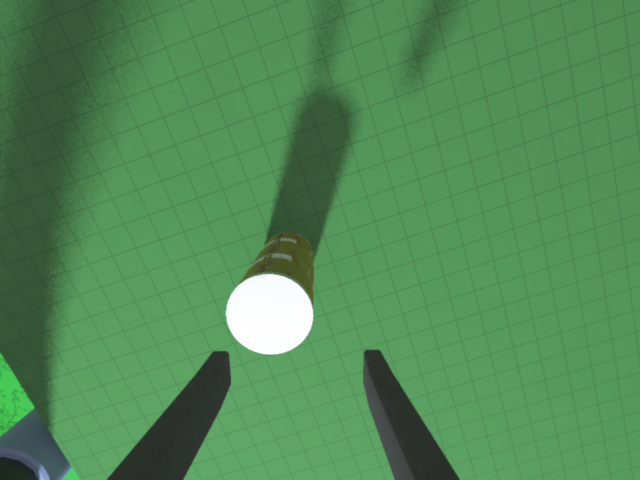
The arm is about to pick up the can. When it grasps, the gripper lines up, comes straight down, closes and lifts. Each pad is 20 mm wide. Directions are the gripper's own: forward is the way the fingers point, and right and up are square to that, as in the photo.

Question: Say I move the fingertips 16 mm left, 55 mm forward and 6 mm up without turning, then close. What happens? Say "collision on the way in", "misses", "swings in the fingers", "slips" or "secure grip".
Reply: secure grip

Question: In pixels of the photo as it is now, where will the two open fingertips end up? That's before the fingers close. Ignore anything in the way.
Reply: (226, 308) and (326, 307)

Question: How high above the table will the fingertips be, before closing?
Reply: 122 mm
